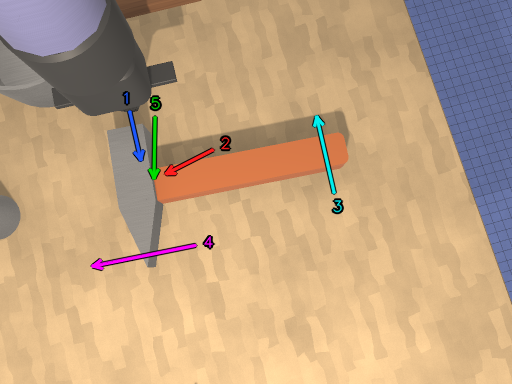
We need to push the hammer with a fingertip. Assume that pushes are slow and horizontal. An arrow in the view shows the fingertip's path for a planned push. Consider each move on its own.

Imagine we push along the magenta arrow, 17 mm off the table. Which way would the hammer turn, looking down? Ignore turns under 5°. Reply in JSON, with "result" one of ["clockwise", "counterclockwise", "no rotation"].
{"result": "clockwise"}

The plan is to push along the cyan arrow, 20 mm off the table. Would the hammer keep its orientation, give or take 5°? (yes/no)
no
